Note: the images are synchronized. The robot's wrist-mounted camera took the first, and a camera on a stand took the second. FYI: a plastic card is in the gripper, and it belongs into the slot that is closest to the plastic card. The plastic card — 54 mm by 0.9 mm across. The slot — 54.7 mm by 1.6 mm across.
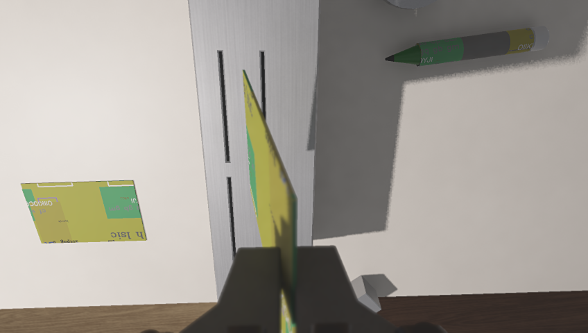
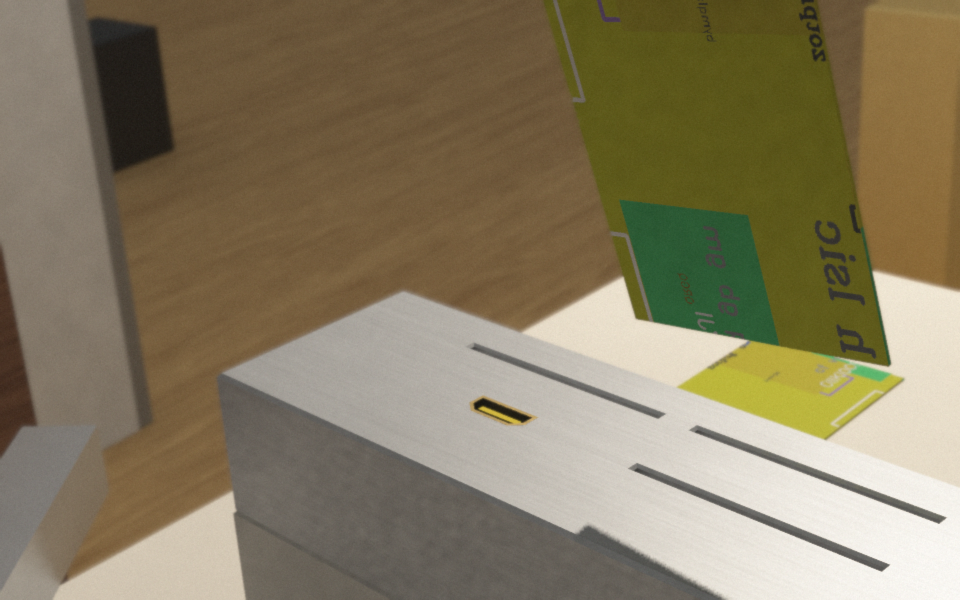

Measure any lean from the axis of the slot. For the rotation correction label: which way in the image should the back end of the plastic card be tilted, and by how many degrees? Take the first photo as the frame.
Left, 14.0°
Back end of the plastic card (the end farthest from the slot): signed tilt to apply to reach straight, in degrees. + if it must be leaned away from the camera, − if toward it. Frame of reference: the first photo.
-1.9°
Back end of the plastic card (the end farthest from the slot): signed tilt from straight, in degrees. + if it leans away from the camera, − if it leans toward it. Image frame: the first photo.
1.9°
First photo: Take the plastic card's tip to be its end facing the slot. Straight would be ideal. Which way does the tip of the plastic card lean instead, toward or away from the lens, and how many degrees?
Toward the lens, 1.9°
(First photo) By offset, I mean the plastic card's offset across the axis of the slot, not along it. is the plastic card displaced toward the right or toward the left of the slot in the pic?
toward the left
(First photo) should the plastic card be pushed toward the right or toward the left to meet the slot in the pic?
toward the right
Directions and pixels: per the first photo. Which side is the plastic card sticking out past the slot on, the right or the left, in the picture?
left
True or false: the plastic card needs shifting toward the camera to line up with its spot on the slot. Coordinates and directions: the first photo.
True
